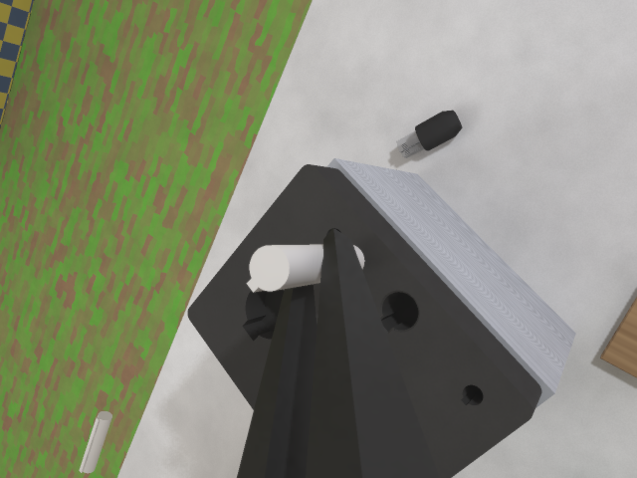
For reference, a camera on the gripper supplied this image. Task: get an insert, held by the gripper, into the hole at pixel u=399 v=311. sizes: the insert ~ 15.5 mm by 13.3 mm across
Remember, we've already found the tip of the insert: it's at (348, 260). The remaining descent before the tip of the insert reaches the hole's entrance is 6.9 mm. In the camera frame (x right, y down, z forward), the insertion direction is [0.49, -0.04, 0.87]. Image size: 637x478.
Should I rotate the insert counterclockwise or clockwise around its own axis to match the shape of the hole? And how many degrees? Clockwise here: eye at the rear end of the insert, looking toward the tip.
2° counterclockwise
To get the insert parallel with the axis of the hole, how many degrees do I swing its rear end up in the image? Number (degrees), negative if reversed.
-1
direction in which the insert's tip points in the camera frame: [0.42, 0.00, 0.91]
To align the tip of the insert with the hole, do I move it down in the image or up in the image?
down
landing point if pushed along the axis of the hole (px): (356, 259)
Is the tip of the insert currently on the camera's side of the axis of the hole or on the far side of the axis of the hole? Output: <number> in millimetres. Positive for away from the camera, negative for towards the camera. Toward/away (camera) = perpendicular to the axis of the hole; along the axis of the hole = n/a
+11.3
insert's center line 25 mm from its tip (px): (323, 263)
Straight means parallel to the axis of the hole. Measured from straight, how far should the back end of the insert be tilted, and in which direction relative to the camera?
6°, away from the camera
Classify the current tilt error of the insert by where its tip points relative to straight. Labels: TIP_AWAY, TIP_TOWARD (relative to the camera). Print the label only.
TIP_AWAY
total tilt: 6°
